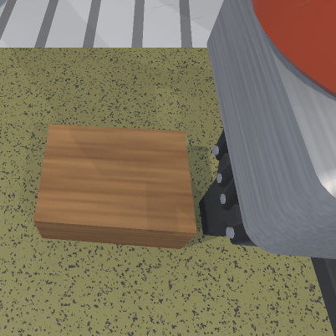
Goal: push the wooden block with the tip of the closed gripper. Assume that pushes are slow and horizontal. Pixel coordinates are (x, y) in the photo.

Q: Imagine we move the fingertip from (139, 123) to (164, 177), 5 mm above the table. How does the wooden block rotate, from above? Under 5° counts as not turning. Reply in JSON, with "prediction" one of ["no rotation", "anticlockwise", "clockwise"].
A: {"prediction": "clockwise"}
